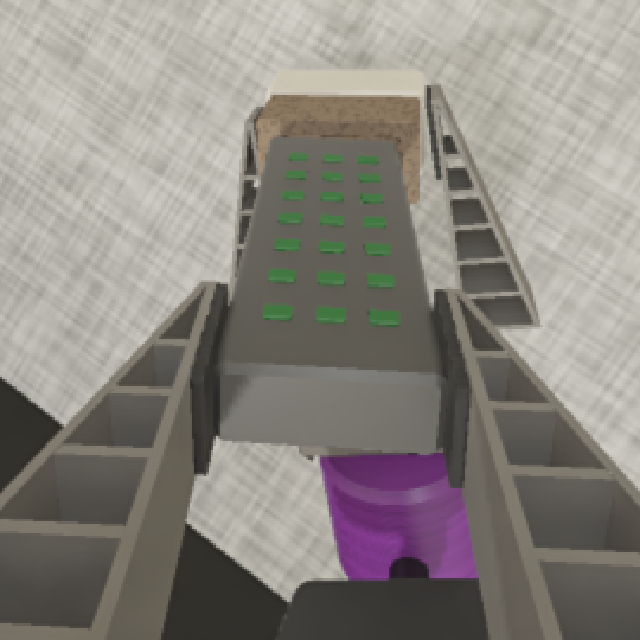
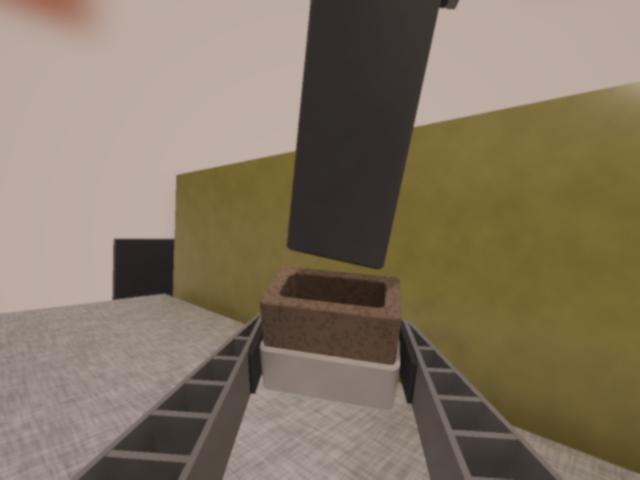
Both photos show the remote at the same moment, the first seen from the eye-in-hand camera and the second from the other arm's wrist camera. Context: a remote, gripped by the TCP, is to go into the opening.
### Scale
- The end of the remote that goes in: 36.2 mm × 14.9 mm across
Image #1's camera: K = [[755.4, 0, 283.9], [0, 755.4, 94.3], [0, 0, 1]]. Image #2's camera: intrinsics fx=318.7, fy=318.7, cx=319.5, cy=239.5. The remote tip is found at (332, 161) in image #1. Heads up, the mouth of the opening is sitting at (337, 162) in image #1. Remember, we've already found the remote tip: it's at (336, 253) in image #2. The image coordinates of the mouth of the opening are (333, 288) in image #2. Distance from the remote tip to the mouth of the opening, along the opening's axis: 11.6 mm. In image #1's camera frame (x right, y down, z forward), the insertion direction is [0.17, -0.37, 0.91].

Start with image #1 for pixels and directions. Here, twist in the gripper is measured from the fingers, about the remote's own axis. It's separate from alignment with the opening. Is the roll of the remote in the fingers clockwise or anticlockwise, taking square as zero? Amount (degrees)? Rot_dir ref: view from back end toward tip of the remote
1° clockwise

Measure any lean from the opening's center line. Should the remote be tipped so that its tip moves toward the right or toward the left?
Its tip should move toward the right.

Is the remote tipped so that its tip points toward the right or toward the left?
Its tip points toward the left.

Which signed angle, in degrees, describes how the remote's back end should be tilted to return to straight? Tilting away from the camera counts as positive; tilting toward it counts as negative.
+6°

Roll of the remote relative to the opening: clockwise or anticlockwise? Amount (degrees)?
4° clockwise

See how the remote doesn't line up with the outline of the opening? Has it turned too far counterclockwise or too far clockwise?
clockwise

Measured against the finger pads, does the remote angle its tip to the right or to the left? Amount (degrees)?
0°

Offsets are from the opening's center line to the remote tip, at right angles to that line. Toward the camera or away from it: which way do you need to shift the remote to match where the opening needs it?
Away

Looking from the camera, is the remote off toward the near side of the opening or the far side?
Near side
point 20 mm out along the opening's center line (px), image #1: (329, 194)
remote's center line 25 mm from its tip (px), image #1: (331, 198)
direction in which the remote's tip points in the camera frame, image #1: [0.07, -0.29, 0.95]
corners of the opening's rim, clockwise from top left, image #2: (290, 272), (385, 282), (385, 307), (277, 295)
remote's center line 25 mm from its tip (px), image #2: (346, 188)
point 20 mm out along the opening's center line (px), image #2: (334, 239)
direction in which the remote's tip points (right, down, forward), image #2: [-0.13, 0.93, 0.34]
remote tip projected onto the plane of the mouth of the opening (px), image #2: (335, 280)
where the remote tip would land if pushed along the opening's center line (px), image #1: (336, 144)
